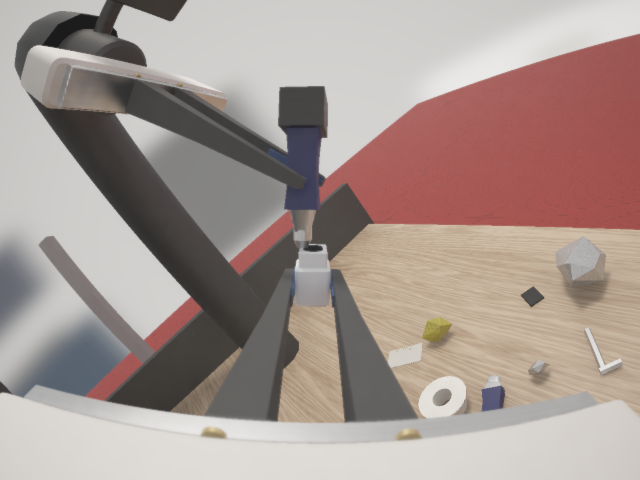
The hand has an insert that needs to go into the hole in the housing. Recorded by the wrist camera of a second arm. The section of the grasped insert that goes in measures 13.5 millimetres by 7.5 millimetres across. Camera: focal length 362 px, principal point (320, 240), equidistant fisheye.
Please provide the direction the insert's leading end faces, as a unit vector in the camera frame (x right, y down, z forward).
[-0.02, 0.99, 0.10]

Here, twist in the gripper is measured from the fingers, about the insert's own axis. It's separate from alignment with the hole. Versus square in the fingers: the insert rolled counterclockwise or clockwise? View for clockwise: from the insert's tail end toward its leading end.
Counterclockwise

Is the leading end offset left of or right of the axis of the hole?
Left

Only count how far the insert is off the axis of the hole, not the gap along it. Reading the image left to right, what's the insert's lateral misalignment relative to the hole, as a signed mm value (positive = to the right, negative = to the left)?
-5 mm

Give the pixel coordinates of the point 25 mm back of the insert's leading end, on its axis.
(303, 190)

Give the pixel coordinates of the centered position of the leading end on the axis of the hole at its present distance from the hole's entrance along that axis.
(313, 247)

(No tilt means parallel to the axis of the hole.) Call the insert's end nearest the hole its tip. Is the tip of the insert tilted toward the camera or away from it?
toward

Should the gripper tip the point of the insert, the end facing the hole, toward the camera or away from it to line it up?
Away from it

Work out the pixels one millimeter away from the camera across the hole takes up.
0.5

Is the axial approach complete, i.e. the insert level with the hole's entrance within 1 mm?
Yes

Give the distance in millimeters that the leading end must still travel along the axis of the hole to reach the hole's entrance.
1 mm

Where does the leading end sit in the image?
(302, 247)

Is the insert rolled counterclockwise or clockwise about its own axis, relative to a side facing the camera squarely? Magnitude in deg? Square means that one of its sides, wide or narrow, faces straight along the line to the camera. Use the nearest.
7 deg clockwise

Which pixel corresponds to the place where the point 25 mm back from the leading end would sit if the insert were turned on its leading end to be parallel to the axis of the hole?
(303, 190)

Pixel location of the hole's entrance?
(313, 248)
